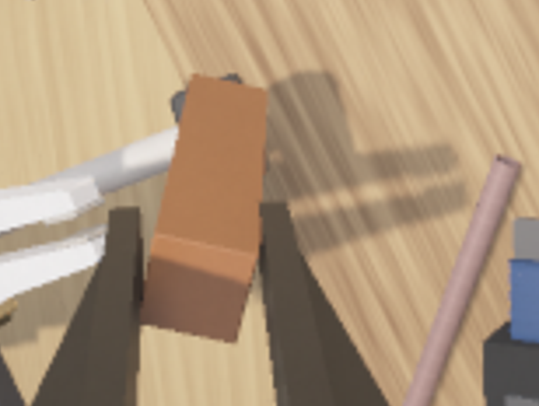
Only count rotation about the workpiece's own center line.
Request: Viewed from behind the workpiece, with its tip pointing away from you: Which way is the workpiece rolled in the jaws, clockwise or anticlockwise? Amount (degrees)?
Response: Clockwise, 14°
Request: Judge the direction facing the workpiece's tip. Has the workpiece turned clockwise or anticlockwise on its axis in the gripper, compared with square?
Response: Anticlockwise
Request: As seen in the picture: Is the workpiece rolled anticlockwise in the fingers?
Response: No
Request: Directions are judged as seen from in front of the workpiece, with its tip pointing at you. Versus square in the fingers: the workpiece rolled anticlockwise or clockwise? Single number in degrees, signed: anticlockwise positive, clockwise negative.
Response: 14
